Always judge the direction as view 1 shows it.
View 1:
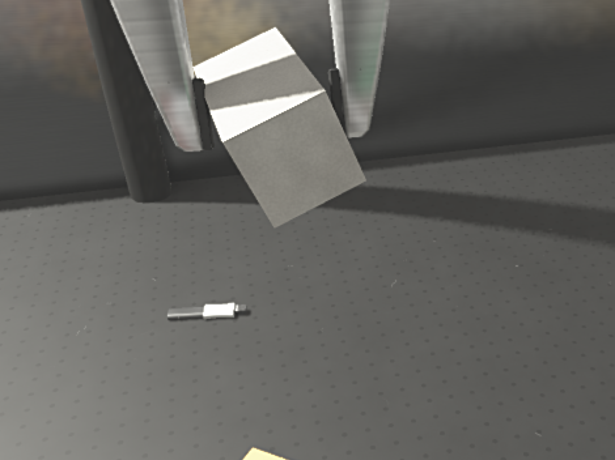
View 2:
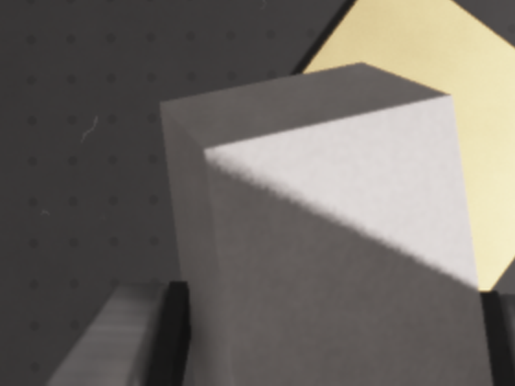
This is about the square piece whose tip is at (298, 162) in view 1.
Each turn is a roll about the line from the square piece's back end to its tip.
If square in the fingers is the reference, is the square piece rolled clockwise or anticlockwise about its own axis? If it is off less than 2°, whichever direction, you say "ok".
Anticlockwise
